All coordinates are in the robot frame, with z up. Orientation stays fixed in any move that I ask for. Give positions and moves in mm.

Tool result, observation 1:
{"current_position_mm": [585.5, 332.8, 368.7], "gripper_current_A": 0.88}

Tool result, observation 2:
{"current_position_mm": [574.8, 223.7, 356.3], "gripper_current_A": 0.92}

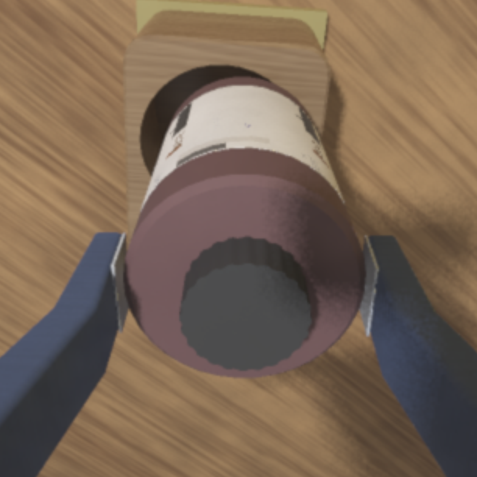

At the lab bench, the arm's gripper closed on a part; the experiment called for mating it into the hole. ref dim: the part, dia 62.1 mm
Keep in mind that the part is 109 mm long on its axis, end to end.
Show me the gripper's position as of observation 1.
[585.5, 332.8, 368.7]
